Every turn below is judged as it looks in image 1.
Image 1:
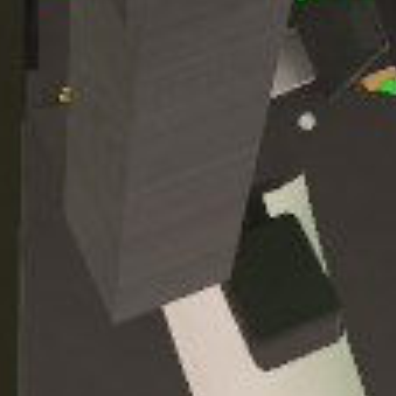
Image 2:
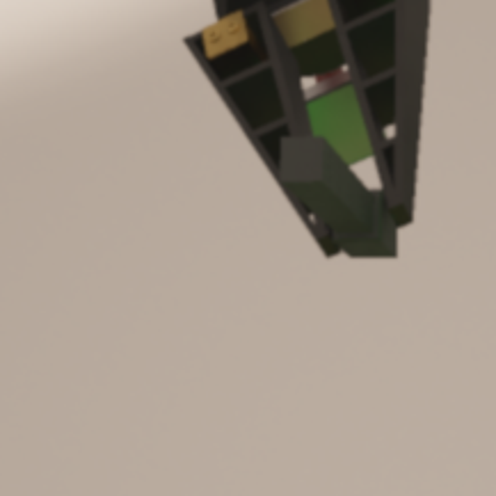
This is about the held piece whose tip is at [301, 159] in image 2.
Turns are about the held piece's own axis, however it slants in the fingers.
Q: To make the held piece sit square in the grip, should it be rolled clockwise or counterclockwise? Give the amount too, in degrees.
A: clockwise, 22°
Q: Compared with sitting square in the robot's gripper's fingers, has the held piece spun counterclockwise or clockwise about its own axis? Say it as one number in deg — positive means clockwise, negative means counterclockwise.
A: -22
